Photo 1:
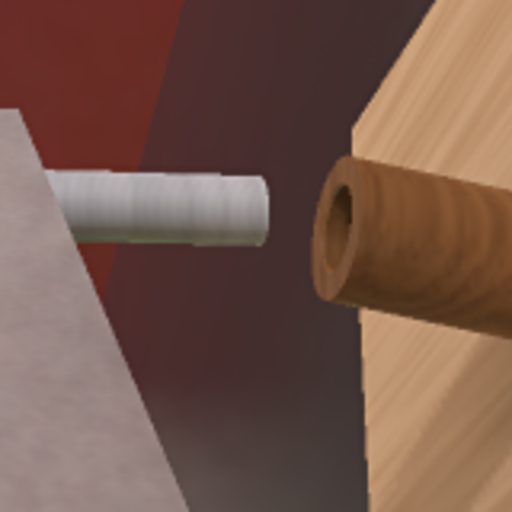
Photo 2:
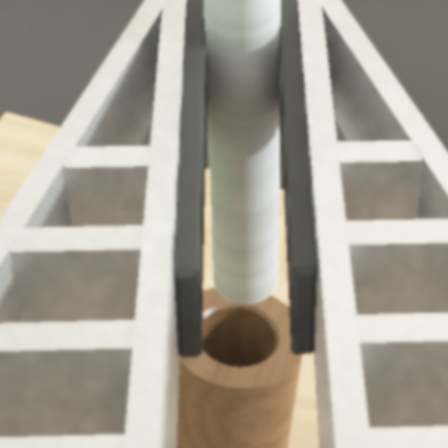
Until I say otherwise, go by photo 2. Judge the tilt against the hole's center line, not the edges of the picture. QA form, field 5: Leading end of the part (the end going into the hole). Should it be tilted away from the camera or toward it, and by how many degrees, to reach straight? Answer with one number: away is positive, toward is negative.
-9°
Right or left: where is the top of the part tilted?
left
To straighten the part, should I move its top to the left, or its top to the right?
Top to the right
